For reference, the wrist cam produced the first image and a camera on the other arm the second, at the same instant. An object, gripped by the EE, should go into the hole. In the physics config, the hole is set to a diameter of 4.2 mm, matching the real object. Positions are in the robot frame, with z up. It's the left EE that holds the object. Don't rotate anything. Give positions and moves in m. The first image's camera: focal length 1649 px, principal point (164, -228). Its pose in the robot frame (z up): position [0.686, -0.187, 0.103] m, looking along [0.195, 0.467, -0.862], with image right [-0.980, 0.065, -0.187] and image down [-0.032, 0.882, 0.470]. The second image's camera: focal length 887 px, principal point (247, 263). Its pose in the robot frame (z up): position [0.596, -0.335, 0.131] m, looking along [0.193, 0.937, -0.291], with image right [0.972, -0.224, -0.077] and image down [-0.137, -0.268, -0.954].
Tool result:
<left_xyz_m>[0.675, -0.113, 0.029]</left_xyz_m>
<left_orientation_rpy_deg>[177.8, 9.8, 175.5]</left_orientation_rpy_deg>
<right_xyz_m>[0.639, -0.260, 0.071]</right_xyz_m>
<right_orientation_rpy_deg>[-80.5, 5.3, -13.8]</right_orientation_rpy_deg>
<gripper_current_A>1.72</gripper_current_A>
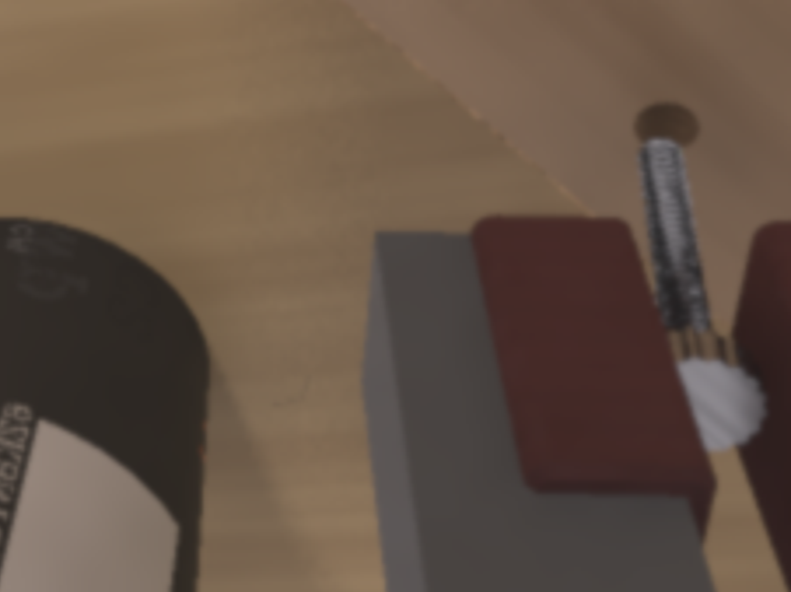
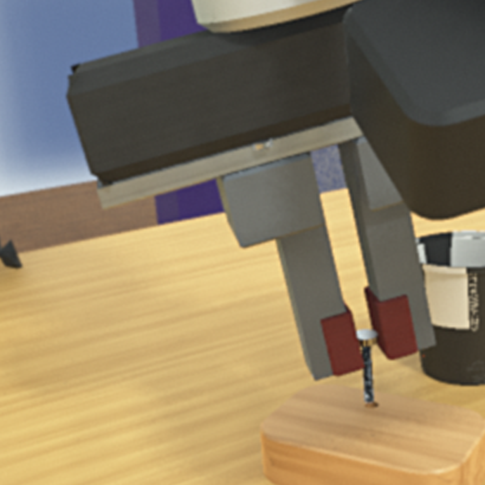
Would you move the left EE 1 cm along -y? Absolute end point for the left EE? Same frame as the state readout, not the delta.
[0.675, -0.123, 0.029]
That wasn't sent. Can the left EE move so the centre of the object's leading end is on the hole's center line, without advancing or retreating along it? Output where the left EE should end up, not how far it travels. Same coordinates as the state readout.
[0.675, -0.115, 0.029]
